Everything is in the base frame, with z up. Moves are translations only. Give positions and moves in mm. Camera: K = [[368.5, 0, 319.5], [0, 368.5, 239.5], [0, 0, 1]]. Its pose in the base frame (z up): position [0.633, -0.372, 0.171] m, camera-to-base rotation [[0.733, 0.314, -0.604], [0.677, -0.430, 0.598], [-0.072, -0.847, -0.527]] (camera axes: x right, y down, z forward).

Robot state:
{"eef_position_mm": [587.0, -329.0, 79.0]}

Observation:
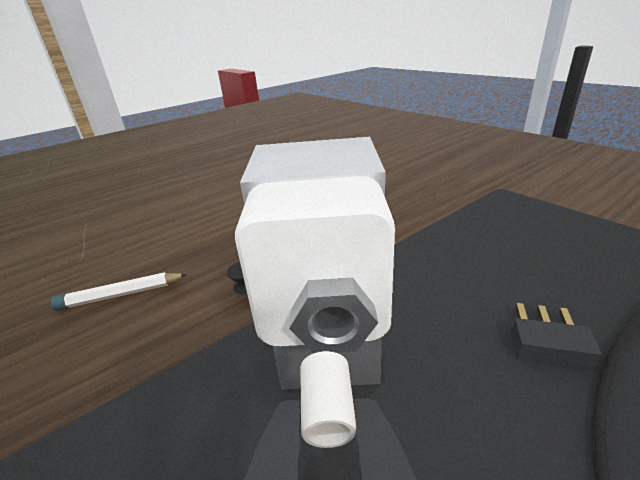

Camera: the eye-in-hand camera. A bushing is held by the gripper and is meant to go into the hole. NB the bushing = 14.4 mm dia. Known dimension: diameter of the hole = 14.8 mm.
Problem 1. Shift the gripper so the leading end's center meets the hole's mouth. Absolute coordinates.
[577.9, -314.4, 78.9]
